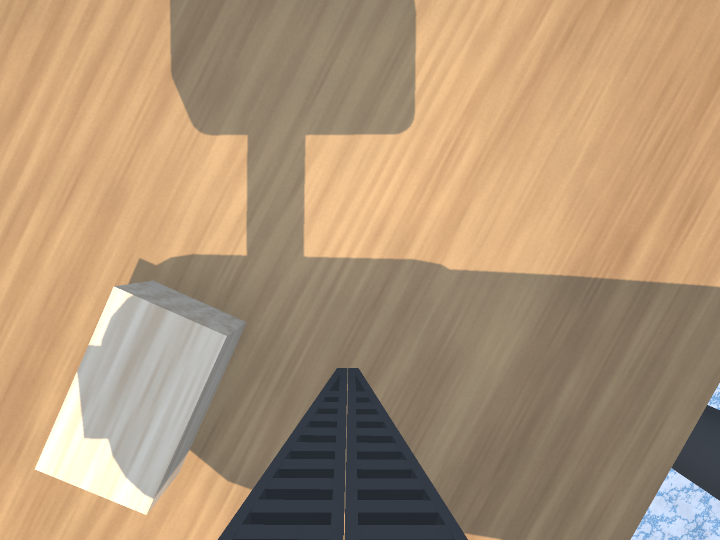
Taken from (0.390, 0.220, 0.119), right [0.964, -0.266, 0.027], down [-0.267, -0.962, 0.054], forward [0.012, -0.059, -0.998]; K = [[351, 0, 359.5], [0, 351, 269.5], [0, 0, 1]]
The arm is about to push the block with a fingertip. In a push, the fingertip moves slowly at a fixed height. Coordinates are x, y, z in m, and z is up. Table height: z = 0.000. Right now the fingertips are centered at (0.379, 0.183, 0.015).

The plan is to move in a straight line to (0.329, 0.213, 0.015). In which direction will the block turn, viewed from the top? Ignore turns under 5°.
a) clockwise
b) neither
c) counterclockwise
c

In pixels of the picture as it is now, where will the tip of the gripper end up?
(159, 328)

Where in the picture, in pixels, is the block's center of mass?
(149, 389)
